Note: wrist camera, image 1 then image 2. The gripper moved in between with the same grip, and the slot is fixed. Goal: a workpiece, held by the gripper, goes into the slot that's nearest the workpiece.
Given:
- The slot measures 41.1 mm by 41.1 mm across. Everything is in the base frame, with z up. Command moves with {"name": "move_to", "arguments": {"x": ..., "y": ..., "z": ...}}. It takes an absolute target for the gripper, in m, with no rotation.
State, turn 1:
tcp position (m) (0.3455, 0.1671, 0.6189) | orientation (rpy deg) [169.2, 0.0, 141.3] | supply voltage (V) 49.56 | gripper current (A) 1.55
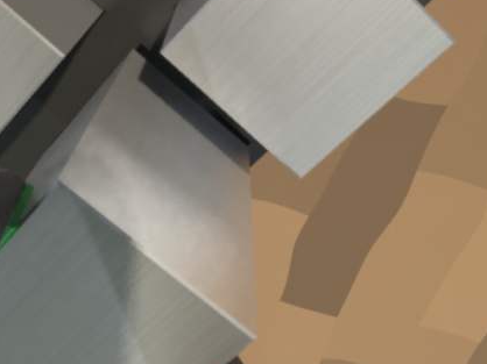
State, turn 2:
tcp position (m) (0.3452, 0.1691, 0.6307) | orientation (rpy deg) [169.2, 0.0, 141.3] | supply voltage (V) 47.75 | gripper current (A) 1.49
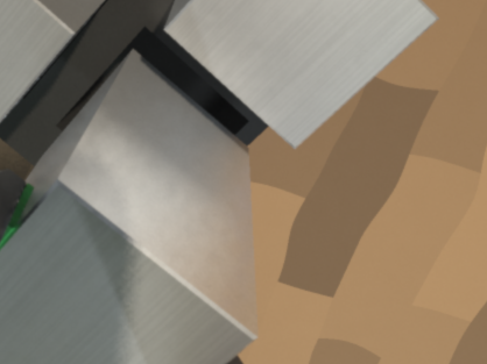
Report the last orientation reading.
[169.2, 0.0, 141.3]
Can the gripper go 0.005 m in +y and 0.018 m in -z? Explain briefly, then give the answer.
Now at (0.3452, 0.1691, 0.6307)
Move by (0.0000, 0.0050, -0.0180)
x: 0.3452 + 0.0000 = 0.3452
y: 0.1691 + 0.0050 = 0.1741
z: 0.6307 - 0.0180 = 0.6127
=> {"name": "move_to", "arguments": {"x": 0.3452, "y": 0.1741, "z": 0.6127}}
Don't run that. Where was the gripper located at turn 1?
(0.3455, 0.1671, 0.6189)
